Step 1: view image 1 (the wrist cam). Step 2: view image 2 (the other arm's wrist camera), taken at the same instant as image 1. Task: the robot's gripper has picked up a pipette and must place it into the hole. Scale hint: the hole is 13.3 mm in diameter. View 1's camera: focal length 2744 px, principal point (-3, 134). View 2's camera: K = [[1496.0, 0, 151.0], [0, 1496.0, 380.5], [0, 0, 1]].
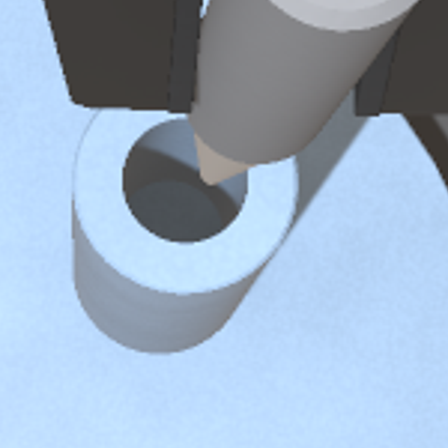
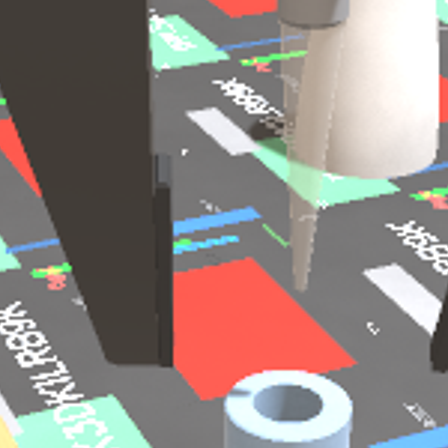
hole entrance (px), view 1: (185, 180)
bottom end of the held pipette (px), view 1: (211, 173)
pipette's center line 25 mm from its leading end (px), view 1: (231, 136)
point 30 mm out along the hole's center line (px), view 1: (197, 137)
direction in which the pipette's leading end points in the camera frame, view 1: [0.01, 0.14, 0.99]
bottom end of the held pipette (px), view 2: (300, 287)
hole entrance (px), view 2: (288, 403)
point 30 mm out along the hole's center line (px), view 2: (295, 261)
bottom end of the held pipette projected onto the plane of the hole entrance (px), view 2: (294, 395)
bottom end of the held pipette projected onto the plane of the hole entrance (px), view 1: (200, 203)
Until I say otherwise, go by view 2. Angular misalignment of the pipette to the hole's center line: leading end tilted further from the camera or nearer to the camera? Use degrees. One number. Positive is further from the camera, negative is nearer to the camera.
-1
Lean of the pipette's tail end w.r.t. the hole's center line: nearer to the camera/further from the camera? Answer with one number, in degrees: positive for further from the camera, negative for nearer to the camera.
1
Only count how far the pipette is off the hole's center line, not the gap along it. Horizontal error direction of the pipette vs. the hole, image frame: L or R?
R
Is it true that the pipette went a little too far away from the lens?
Yes
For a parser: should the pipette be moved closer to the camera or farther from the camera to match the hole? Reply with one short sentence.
It should be moved closer to the camera.
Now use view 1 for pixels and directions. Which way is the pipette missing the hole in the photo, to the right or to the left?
It's missing it to the right.
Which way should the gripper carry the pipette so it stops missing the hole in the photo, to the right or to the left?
It should carry it to the left.
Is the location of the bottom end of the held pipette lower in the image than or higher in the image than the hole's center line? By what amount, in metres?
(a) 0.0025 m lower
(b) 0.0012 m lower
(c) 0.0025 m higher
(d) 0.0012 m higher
a
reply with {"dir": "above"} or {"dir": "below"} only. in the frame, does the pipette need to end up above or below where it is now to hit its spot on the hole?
{"dir": "above"}
